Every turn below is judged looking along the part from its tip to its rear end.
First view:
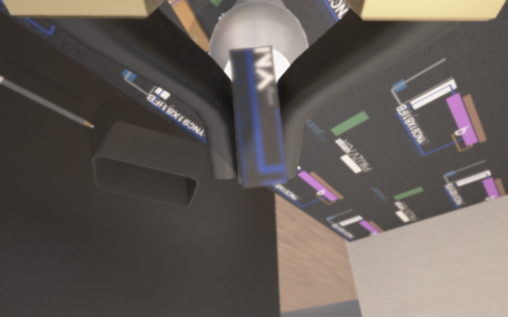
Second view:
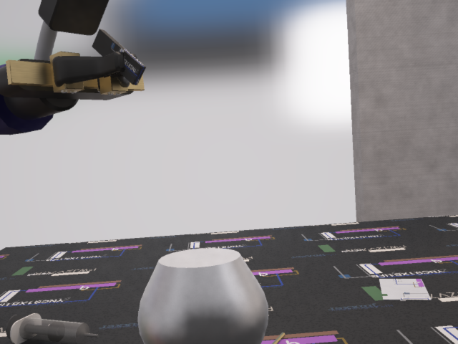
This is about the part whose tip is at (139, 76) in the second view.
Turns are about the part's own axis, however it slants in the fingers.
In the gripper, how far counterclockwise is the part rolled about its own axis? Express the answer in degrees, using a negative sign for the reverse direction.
-6
